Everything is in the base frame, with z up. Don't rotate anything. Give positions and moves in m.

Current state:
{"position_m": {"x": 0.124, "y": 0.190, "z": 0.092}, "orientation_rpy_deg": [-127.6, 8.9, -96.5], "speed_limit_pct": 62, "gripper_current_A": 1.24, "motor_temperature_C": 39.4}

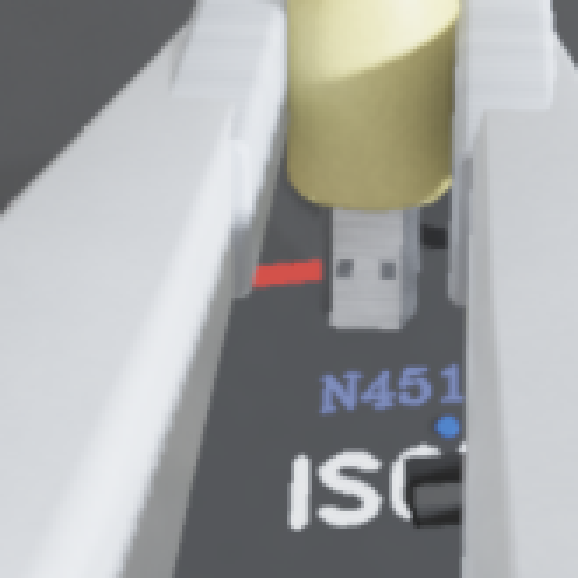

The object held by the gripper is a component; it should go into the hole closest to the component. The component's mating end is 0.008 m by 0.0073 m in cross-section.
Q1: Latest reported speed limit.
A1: 62%

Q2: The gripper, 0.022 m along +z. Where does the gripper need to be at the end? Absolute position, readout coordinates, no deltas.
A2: {"x": 0.124, "y": 0.190, "z": 0.114}
